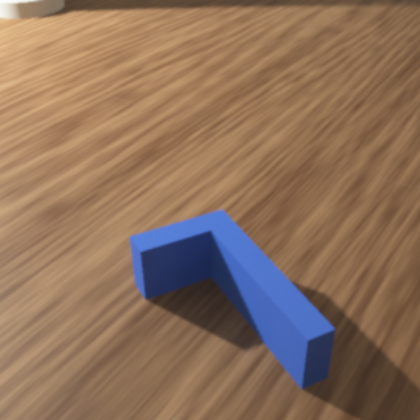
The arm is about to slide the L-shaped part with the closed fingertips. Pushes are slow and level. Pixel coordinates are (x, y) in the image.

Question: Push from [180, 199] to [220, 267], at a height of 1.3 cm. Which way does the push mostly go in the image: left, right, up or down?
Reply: down

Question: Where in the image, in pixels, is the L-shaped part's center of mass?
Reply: [234, 282]

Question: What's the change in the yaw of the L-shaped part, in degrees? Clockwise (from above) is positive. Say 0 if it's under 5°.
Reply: 0
